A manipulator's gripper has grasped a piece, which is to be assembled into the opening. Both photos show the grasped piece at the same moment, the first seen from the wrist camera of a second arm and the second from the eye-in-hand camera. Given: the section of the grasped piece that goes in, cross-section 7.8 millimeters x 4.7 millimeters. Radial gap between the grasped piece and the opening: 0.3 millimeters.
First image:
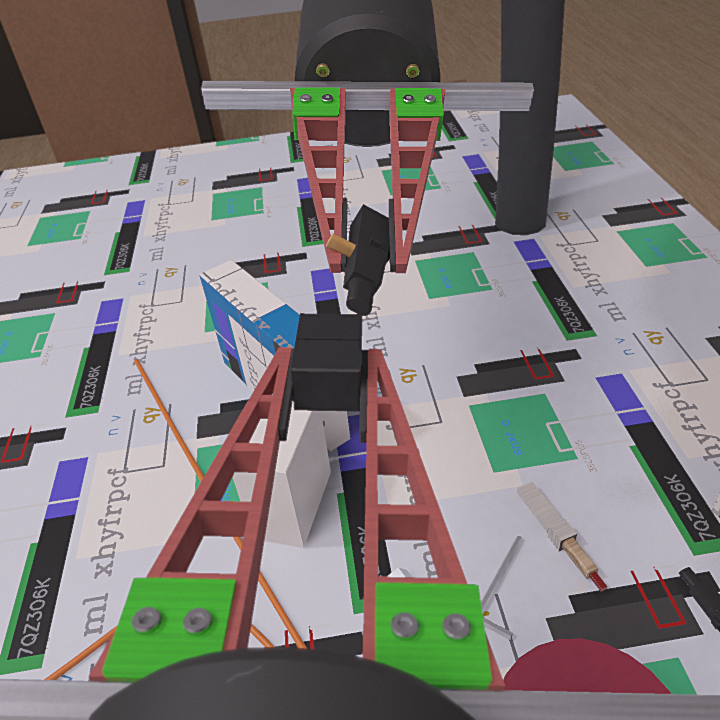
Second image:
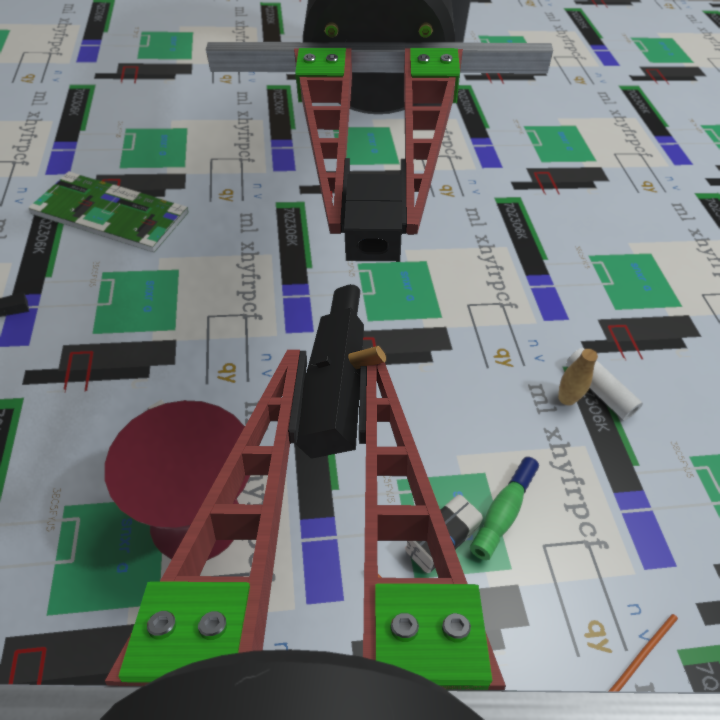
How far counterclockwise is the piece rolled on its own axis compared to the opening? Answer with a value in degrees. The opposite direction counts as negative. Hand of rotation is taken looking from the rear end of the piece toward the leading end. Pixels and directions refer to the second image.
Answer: +28.2

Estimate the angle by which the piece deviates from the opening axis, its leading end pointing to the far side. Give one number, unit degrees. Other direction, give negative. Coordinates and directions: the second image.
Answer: +2.9

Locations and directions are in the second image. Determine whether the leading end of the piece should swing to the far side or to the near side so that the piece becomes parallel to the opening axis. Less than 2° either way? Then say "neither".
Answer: near side

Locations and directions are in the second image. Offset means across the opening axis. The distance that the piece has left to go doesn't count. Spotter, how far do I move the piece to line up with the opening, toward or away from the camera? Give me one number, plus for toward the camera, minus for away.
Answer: +2.0 mm

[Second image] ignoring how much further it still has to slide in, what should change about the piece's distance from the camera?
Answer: make it closer

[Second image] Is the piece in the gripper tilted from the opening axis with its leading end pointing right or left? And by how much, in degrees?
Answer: 4.3° right

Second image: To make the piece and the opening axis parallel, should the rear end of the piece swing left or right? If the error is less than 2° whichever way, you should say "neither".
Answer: right

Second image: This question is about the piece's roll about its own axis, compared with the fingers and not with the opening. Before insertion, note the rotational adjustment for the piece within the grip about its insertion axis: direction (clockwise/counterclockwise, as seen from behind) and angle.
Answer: Clockwise, 28.0°

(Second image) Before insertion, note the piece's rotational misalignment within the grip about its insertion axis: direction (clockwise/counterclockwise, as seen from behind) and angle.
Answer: Counterclockwise, 28.0°

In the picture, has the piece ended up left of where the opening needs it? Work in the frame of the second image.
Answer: Yes

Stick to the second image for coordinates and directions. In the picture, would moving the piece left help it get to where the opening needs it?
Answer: No
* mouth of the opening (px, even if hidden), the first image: (331, 333)
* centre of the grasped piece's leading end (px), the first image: (358, 307)
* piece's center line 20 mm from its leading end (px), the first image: (364, 269)
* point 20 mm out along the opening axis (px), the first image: (335, 293)
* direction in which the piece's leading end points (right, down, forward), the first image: [-0.09, 0.64, -0.76]
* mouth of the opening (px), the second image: (372, 246)
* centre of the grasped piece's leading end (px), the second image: (347, 291)
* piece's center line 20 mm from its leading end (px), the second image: (338, 347)
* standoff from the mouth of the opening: 15.6 mm
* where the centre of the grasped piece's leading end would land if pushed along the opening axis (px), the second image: (349, 250)
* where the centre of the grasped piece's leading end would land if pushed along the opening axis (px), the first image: (357, 339)
